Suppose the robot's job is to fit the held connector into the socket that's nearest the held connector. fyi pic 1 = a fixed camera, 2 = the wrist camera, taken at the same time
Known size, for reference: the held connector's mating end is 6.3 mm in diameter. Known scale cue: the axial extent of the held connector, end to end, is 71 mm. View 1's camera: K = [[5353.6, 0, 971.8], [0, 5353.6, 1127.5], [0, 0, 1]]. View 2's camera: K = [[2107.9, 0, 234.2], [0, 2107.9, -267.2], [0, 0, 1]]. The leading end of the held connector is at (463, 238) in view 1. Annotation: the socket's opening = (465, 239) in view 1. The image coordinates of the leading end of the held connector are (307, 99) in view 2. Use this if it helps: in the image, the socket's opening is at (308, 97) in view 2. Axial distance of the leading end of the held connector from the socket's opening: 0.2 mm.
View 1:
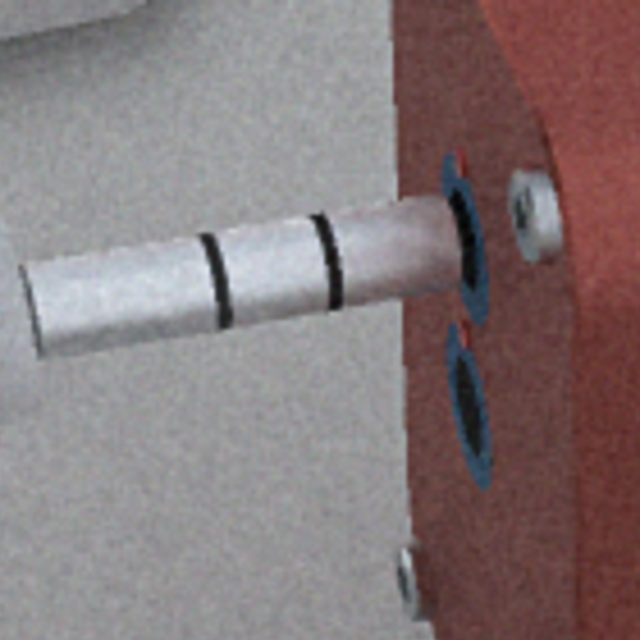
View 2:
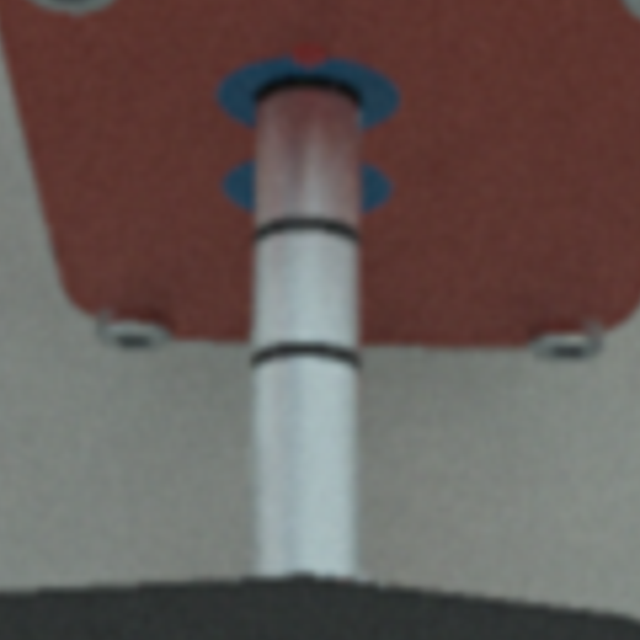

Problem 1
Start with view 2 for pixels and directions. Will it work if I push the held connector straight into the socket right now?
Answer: Yes. It's lined up and straight, so slide it straight in.
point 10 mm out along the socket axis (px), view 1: (318, 264)
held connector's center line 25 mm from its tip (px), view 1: (92, 303)
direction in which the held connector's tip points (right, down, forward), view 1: [0.94, -0.21, 0.26]
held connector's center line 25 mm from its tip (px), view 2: (304, 509)
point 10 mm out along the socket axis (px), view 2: (305, 250)
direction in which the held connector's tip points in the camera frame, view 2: [0.03, -0.82, 0.58]
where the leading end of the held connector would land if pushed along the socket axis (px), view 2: (307, 96)
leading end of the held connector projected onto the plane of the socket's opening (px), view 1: (465, 238)

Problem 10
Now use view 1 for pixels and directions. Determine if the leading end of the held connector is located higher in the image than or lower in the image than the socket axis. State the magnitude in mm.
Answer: 0 mm
